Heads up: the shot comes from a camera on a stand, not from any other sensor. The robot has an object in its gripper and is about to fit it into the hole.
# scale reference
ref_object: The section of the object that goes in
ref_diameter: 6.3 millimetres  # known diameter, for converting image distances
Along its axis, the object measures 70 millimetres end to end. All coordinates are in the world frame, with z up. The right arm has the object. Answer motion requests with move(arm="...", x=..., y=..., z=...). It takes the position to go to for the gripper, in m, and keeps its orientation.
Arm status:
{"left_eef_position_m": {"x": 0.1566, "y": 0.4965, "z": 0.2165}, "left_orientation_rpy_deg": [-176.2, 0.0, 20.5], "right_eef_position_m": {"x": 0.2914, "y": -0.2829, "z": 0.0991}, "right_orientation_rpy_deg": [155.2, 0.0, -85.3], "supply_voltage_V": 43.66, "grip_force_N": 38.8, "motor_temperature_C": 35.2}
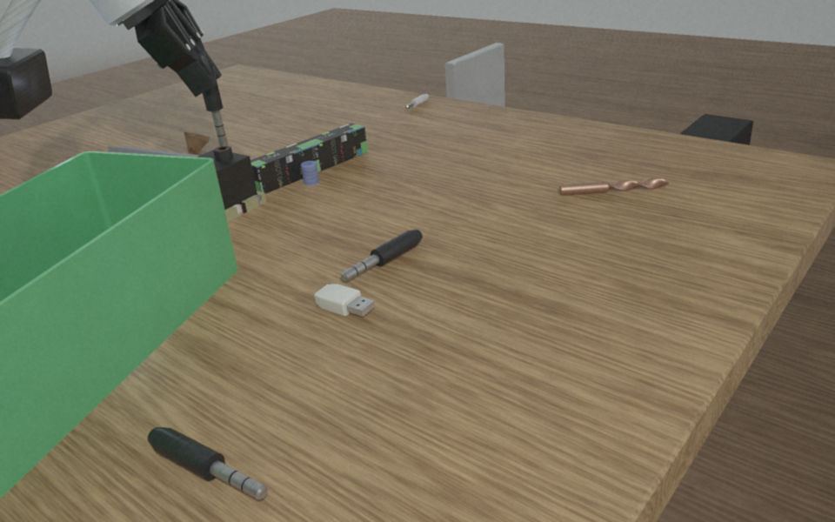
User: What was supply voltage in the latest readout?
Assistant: 43.66 V

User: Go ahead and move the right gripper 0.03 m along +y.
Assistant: move(arm="right", x=0.2914, y=-0.2529, z=0.0991)
